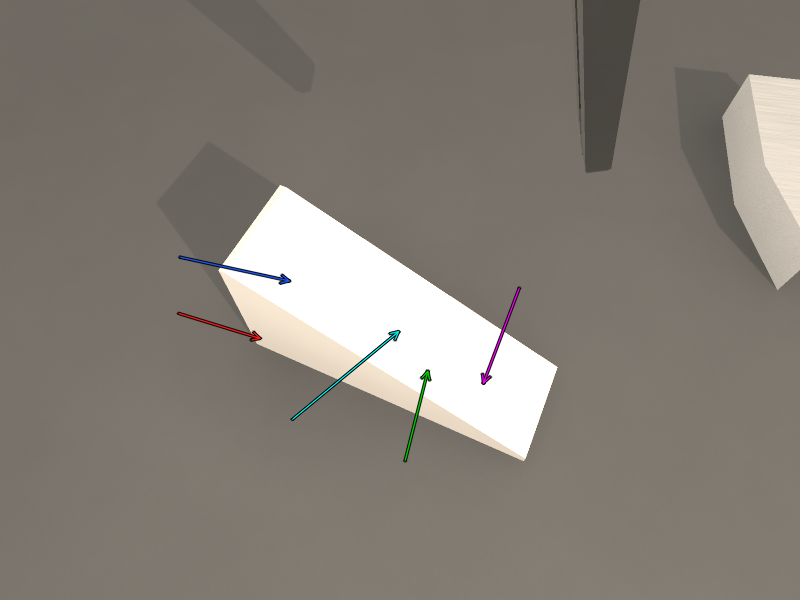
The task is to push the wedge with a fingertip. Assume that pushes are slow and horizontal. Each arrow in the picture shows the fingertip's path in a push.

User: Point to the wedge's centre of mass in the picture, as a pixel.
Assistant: (363, 319)

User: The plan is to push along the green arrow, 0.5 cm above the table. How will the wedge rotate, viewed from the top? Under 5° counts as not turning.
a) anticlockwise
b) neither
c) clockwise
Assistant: a
